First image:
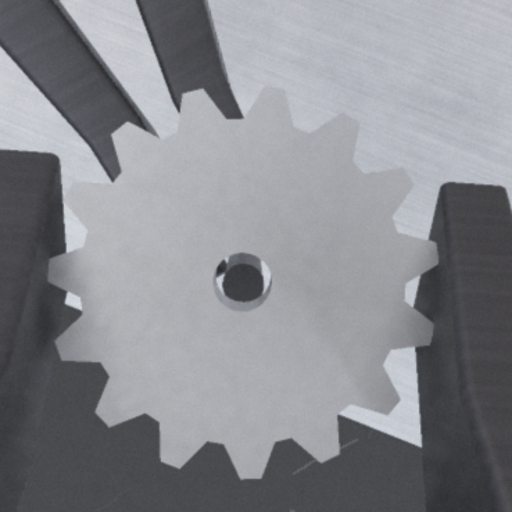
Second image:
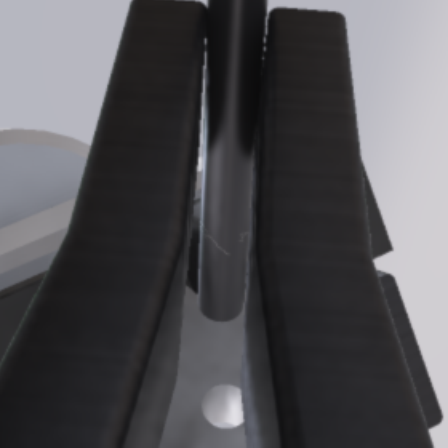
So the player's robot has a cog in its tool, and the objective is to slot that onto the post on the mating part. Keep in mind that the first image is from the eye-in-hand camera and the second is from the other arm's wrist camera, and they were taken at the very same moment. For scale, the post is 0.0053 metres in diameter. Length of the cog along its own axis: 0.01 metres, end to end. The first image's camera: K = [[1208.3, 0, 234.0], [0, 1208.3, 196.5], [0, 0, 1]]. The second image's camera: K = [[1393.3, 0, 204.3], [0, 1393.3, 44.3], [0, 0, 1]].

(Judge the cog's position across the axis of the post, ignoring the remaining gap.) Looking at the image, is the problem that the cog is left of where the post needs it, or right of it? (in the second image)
It's right of it.

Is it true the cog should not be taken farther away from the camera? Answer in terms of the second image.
No

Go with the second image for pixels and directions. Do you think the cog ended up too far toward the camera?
Yes
